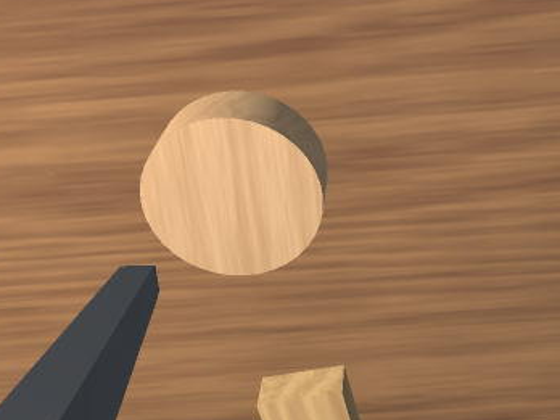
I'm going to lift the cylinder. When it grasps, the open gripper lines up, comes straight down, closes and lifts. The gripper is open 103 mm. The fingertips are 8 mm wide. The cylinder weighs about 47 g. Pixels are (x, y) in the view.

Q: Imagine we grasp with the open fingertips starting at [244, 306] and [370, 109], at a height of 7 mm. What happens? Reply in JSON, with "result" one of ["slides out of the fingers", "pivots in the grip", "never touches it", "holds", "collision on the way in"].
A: {"result": "slides out of the fingers"}
